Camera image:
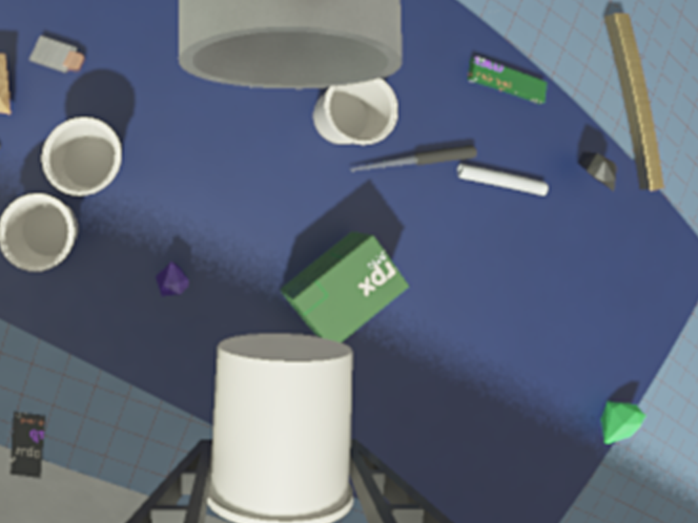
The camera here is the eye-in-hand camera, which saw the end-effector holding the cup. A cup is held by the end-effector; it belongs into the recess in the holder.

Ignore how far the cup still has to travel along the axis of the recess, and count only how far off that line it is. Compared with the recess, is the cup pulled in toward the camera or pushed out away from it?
Pushed out

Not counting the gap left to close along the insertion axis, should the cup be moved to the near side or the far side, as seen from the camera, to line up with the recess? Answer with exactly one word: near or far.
near

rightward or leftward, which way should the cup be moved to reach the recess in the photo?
rightward

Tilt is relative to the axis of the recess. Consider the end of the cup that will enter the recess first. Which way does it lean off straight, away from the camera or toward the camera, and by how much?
Toward the camera, 3.0°
